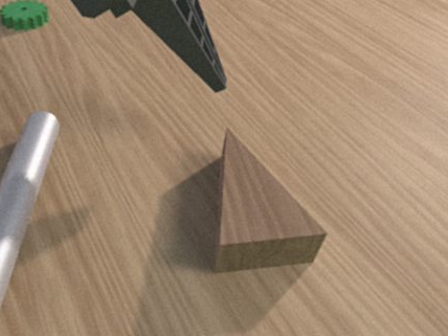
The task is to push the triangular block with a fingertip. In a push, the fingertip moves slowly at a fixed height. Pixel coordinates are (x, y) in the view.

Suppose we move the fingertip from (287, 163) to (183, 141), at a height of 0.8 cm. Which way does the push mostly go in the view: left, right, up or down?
left

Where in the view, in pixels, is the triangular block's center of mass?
(251, 210)

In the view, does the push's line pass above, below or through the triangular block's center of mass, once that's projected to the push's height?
Above it

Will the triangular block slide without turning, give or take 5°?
No.
